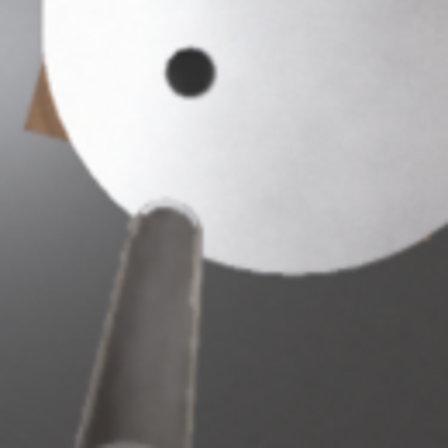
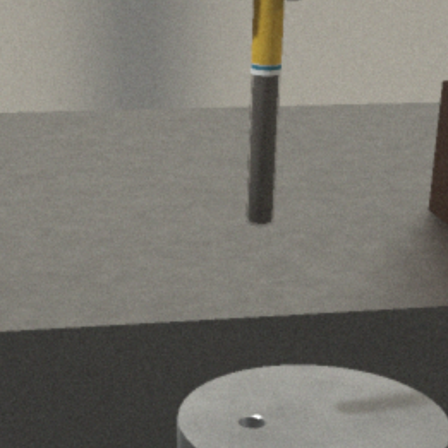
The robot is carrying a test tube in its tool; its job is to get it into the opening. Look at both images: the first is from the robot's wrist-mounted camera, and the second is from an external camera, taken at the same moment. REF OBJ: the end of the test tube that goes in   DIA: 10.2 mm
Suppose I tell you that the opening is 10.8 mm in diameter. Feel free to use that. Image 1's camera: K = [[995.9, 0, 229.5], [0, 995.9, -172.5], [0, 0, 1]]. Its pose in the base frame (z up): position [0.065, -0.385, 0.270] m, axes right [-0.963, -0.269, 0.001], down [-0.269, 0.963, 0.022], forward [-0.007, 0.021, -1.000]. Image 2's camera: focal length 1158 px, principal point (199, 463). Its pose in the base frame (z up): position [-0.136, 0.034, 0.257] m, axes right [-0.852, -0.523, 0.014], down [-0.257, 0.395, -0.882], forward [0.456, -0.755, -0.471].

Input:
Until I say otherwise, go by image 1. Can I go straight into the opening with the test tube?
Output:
Yes. It's lined up and straight, so push it straight in.

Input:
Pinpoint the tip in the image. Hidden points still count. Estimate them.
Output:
(165, 233)

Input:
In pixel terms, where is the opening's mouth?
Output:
(190, 72)

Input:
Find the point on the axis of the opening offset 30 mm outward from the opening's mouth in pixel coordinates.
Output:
(183, 116)

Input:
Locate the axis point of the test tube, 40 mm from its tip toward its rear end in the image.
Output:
(138, 415)

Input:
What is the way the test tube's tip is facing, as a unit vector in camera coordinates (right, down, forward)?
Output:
[0.00, -0.02, 1.00]

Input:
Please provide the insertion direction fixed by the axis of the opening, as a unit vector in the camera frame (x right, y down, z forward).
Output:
[0.00, -0.02, 1.00]

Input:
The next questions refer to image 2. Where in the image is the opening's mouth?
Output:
(252, 421)

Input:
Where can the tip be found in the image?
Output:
(259, 222)

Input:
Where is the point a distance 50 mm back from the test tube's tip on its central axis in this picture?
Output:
(265, 79)

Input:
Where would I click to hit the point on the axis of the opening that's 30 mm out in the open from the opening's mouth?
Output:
(254, 351)

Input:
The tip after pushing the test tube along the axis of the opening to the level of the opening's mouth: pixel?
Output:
(251, 421)

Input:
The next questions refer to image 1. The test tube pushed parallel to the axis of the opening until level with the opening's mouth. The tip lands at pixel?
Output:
(189, 73)
